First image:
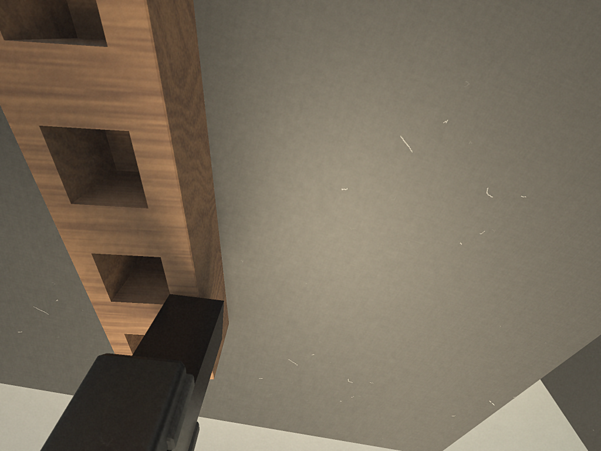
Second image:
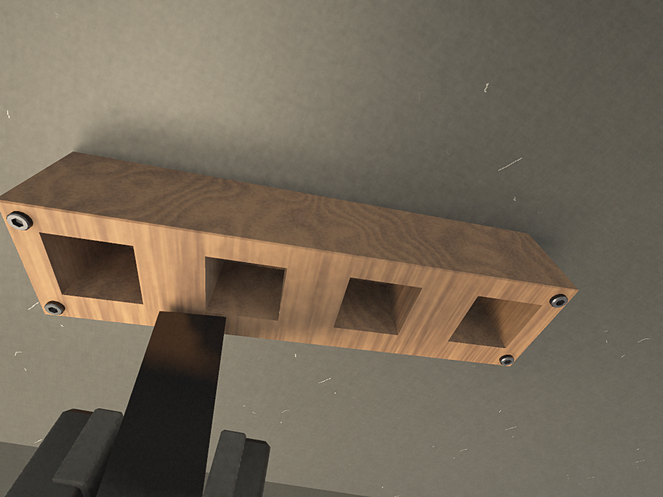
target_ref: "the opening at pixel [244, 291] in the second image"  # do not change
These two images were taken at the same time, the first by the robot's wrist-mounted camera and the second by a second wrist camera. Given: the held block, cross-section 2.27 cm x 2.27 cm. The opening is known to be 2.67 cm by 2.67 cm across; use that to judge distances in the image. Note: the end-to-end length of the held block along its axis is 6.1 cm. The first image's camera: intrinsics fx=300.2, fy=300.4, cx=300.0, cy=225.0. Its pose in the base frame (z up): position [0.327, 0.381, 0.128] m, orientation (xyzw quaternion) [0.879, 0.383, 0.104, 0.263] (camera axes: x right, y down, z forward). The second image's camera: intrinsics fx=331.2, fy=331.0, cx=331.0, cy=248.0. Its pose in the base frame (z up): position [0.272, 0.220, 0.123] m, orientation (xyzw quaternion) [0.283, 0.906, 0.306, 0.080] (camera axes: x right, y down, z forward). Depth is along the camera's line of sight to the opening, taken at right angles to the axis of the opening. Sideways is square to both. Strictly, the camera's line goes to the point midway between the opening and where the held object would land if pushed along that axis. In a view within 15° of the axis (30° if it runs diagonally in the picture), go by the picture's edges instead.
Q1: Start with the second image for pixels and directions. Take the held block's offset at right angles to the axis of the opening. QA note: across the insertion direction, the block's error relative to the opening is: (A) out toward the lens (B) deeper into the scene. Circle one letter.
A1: B
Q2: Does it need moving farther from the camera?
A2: No.
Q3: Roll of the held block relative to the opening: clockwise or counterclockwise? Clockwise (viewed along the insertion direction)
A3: clockwise
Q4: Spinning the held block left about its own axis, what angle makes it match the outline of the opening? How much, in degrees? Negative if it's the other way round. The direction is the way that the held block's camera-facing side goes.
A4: 6
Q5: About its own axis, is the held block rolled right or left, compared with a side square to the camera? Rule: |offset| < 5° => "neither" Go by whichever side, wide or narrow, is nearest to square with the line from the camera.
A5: neither
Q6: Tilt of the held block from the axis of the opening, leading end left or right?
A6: left
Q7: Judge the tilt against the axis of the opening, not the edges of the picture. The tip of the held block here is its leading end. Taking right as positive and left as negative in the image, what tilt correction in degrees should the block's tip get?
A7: 7°
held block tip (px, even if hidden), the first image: (197, 316)
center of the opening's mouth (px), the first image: (134, 280)
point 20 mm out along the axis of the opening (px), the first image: (107, 319)
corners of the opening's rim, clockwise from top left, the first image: (91, 253), (160, 257), (172, 305), (111, 301)
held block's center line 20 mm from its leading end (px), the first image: (181, 353)
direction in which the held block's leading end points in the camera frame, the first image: [0.00, -0.44, 0.90]
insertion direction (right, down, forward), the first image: [0.02, -0.54, 0.84]
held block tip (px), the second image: (192, 331)
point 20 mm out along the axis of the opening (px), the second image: (232, 337)
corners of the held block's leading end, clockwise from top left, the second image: (162, 311), (223, 316), (217, 350), (161, 346)
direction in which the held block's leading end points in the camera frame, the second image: [-0.14, -0.62, 0.77]
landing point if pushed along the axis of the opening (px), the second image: (193, 329)
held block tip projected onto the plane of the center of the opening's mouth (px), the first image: (198, 313)
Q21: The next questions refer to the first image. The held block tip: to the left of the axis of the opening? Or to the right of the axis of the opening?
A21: right
